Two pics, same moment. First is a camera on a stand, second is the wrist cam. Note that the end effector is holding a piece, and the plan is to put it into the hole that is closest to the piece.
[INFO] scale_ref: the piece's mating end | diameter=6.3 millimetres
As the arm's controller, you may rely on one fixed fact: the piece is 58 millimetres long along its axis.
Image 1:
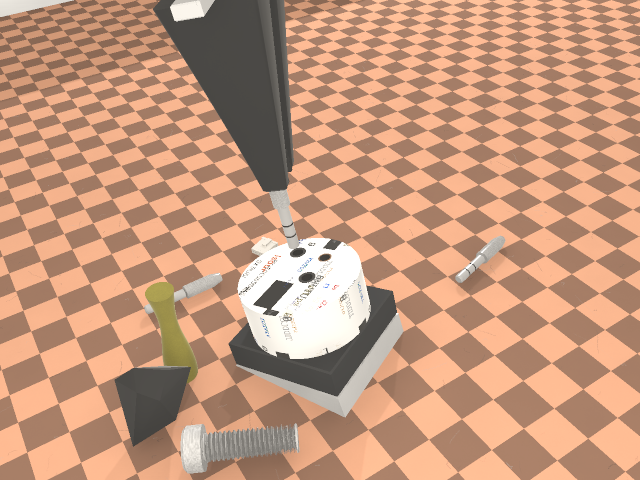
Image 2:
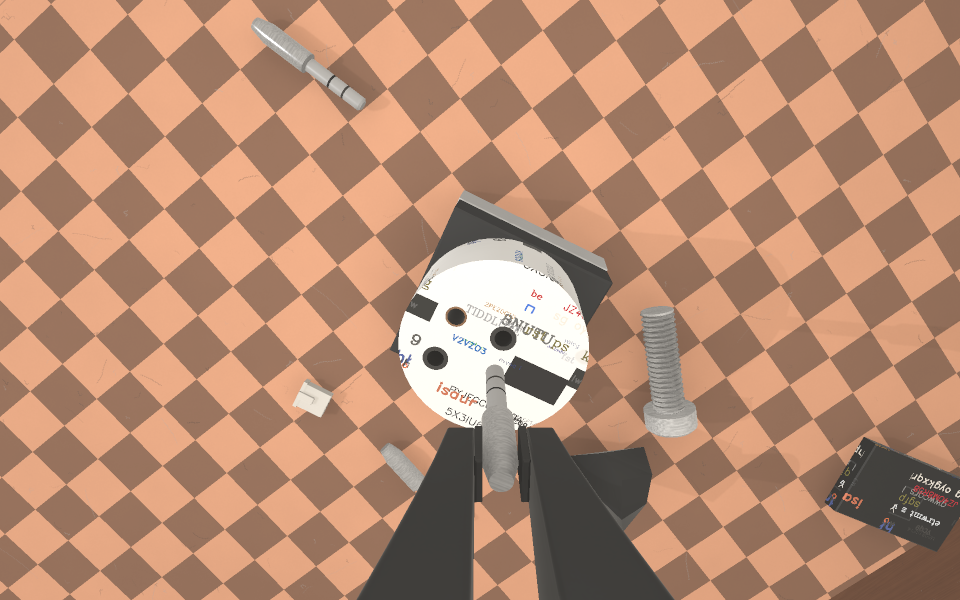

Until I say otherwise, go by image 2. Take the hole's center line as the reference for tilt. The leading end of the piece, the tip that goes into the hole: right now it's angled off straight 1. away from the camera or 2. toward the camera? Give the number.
1

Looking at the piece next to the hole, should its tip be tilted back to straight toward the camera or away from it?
Its tip should be tilted back toward the camera.

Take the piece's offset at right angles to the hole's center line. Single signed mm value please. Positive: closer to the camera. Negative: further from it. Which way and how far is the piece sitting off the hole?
-3.0

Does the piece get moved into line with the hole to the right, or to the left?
right

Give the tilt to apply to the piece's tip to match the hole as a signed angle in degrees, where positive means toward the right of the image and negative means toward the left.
+4°

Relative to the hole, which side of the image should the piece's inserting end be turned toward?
Right
